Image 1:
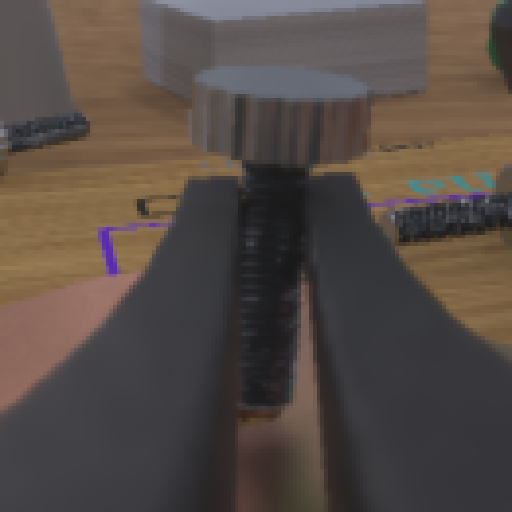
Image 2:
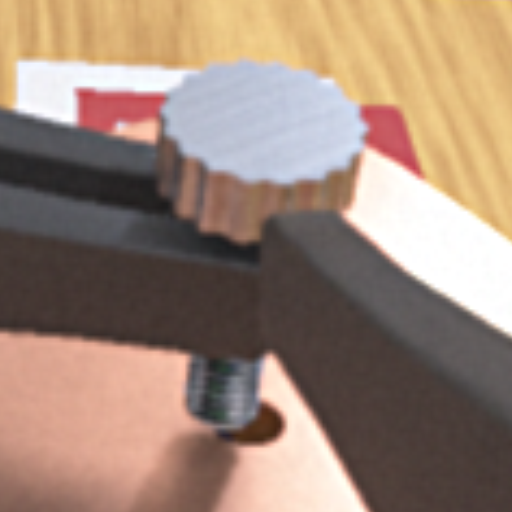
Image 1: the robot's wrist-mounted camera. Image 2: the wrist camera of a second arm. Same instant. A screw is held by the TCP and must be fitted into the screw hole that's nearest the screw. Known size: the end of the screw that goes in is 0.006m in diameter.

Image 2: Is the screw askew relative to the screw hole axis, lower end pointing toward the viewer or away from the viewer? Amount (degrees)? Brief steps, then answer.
If it were straight, the screw would be seen about 52° from end-on
It's seen about 46° from end-on
Its back end leans 52 - 46 = 6° toward the viewer, so its lower end points away from the viewer
Final answer: 6° away
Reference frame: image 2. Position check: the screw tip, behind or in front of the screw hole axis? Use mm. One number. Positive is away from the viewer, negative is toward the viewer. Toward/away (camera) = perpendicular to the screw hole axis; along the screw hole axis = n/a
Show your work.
Image 2: lower end at (220, 404), screw hole at (247, 420)
Image 1: lower end at (259, 398), screw hole at (246, 410)
Let g be the gap along the axis, d the offset away from image 2's camera, and s the offset to the right in image 2
s ≈ -2.3 mm
In image 2 it looks 0.9 mm out along the axis: 0.78 g + 0.62 d + 0.01 s = 0.9
In image 1 it looks 1.2 mm across the axis (right is positive): -1.0 d + 0.02 s = 1.2
Solving: g = 2.2 mm, d = -1.2 mm
Final answer: -1.2
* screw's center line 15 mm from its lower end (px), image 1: (272, 227)
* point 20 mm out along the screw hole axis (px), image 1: (237, 185)
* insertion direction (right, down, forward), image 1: [0.03, 0.98, 0.21]
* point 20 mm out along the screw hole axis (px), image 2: (283, 205)
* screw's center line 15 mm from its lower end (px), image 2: (243, 255)
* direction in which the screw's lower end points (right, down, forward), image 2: [0.00, 0.80, 0.59]
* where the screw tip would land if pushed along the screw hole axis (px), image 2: (216, 425)
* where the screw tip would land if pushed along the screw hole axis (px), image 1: (260, 421)
